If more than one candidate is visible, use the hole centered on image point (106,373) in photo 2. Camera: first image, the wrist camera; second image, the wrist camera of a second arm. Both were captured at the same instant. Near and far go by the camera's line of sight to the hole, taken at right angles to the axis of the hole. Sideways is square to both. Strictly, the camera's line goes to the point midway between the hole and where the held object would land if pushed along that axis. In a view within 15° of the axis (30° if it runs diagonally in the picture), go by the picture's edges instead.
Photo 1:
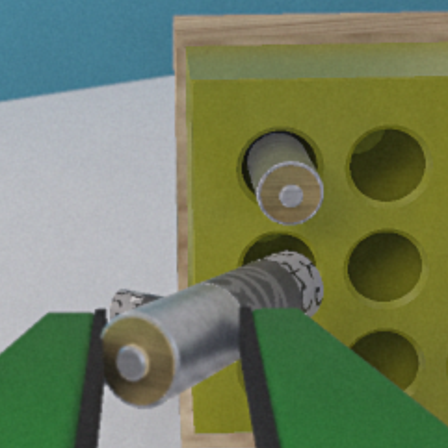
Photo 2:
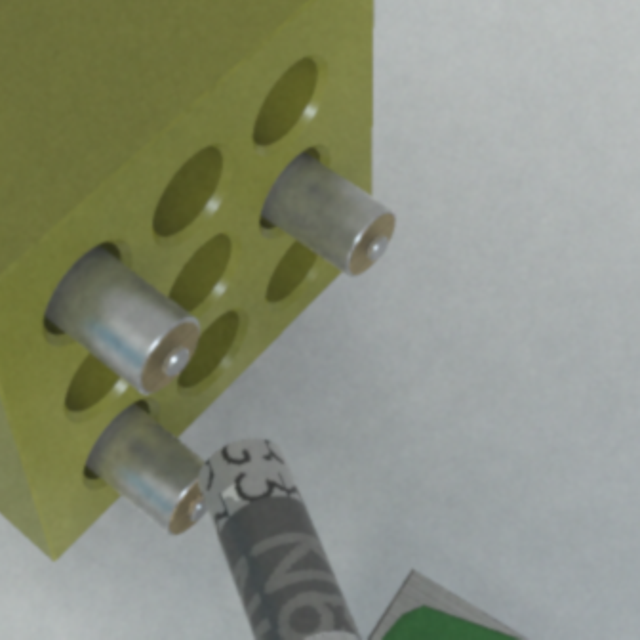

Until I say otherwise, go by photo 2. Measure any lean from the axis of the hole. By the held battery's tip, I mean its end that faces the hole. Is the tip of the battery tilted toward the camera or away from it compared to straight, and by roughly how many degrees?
Away from the camera, 21.7°

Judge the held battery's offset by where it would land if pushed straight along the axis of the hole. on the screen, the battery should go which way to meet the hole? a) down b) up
a

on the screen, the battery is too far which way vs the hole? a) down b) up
b

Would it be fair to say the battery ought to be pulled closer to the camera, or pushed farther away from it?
pushed

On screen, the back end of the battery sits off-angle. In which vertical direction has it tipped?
Down

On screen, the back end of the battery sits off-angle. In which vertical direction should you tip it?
Up
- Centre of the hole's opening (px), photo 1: (279, 271)
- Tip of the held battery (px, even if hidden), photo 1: (290, 286)
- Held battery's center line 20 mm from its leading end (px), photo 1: (231, 314)
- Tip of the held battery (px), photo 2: (240, 467)
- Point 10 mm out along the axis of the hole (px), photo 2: (163, 419)
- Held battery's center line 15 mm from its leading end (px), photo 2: (281, 573)
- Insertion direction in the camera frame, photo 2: [-0.72, -0.48, 0.50]
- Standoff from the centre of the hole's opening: 24.7 mm
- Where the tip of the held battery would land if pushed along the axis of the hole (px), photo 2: (90, 347)
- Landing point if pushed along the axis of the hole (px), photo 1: (271, 227)
